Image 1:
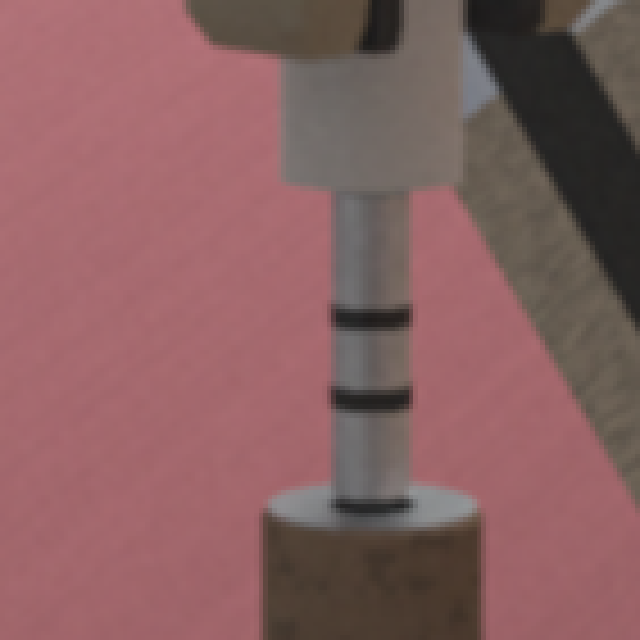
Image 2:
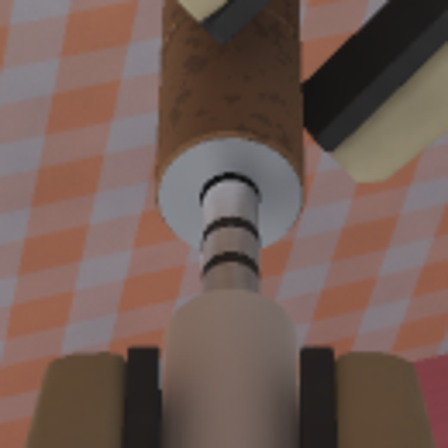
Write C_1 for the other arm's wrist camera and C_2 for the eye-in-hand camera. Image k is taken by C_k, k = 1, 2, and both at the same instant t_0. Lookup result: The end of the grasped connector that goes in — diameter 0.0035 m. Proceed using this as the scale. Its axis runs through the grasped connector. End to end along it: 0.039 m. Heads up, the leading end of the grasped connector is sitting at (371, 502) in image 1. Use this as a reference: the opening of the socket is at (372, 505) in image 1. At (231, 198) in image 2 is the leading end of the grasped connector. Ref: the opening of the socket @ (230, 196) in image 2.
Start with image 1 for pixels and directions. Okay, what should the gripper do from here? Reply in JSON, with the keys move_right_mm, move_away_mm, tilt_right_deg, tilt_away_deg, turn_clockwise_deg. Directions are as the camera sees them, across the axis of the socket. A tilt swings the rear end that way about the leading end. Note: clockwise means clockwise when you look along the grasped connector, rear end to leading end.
{"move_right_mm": 0.0, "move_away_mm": 0.0, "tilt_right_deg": 0, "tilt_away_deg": 0, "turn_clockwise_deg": 0}
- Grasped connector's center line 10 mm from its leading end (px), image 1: (371, 271)
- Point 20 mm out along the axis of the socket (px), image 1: (372, 43)
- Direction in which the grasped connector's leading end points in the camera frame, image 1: [0.00, 1.00, 0.03]
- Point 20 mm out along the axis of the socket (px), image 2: (229, 409)
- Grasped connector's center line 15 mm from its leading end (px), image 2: (230, 353)
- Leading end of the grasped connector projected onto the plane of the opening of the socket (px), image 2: (231, 196)
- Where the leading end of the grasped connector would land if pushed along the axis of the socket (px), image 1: (371, 506)
